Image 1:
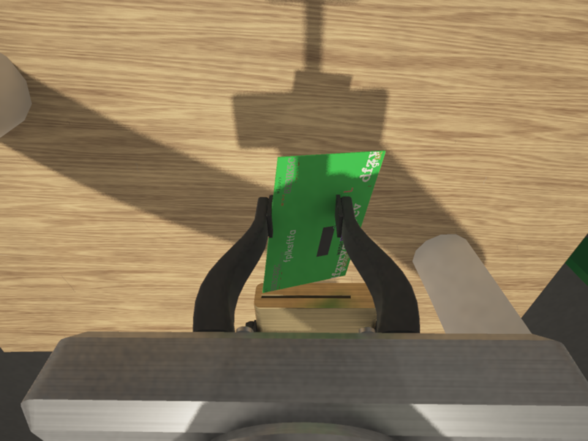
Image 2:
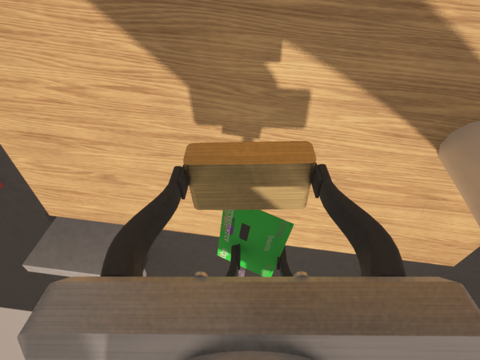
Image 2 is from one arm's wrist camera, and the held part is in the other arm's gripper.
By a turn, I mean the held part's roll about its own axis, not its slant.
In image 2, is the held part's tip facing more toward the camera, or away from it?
Toward
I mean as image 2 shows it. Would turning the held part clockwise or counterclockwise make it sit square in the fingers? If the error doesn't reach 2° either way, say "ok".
Counterclockwise
